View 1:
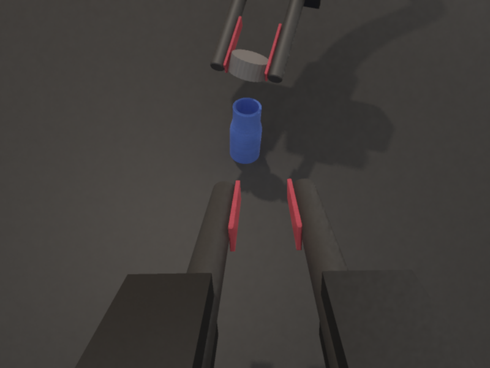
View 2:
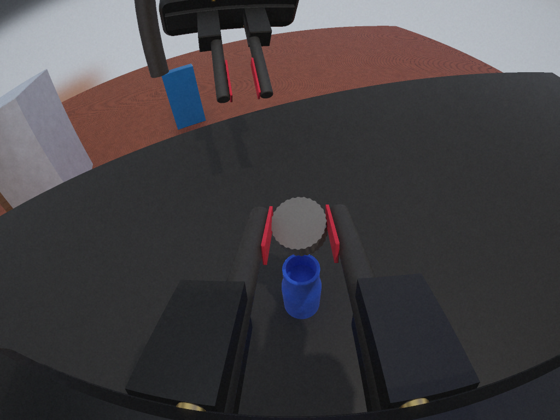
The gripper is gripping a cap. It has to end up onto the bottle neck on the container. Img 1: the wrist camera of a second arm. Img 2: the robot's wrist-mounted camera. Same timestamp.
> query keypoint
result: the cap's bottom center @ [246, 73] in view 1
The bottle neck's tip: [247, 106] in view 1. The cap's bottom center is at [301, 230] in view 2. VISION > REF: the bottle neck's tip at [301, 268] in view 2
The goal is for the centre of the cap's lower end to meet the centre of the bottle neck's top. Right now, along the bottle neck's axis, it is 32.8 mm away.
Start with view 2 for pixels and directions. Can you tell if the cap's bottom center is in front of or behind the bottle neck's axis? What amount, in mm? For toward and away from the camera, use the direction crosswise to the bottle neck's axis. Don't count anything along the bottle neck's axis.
4 mm behind

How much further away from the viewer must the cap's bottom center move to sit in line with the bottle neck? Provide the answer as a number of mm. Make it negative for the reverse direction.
-4

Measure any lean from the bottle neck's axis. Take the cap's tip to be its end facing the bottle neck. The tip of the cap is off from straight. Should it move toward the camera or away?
toward

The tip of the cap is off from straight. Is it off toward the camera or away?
away

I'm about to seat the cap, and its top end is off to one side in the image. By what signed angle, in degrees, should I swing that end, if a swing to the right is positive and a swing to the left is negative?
7°

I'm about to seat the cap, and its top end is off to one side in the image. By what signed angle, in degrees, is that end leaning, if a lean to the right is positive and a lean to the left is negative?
-7°
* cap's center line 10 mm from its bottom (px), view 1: [250, 60]
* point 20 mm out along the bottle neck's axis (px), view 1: [248, 85]
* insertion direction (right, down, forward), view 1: [-0.04, 0.61, 0.79]
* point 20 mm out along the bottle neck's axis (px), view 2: [300, 250]
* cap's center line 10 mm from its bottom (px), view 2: [298, 224]
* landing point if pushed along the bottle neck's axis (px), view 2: [302, 262]
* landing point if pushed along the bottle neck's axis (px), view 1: [245, 109]

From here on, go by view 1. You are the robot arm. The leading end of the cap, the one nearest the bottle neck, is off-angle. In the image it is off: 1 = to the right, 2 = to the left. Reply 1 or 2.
2

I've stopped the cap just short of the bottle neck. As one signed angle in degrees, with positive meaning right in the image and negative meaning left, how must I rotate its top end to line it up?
-11°

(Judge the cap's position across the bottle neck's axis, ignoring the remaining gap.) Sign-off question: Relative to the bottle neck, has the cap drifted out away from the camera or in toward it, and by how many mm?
In toward the camera, 4 mm

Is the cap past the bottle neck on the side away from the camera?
No
